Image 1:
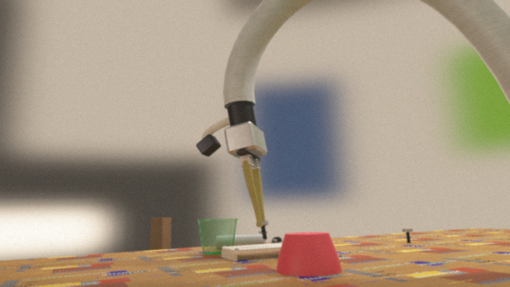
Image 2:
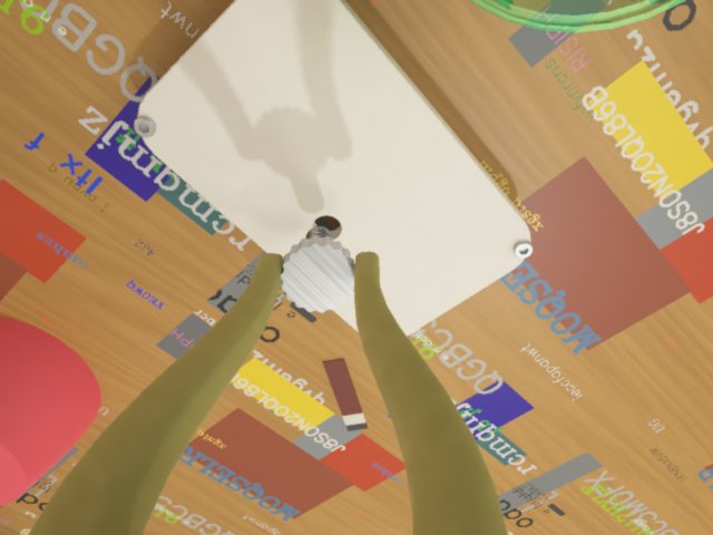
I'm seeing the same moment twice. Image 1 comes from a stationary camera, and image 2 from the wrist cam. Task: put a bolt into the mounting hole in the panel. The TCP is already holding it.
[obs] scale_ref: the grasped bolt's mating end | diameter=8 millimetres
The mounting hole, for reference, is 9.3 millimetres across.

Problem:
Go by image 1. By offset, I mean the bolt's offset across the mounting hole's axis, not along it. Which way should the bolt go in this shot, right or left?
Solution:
It should go right.
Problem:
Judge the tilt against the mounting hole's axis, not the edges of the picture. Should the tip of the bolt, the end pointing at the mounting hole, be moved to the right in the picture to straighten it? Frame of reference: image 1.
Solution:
No
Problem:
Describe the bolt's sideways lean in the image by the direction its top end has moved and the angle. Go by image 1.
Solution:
Left, 9°
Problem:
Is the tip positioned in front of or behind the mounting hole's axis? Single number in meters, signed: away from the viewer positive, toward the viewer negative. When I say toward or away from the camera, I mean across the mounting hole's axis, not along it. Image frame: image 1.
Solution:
-0.0008
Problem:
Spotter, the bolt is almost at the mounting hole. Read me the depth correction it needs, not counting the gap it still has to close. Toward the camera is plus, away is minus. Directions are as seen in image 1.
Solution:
-0.8 mm
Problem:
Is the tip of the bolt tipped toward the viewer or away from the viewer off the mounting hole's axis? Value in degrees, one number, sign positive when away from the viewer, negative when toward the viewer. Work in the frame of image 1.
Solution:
-8
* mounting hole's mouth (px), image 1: (267, 246)
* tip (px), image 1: (265, 239)
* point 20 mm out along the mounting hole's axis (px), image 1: (267, 233)
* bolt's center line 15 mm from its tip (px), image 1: (263, 230)
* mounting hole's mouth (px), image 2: (327, 228)
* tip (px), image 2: (318, 238)
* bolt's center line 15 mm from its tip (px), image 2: (318, 258)
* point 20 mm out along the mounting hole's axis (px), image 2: (322, 264)
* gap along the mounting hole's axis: 0.0103 m
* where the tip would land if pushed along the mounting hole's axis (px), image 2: (321, 220)
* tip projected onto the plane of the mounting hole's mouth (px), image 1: (265, 246)
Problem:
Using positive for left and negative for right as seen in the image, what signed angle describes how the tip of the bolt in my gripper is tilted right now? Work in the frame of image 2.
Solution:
3°
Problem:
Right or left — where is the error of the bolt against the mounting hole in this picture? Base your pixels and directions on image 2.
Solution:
Left
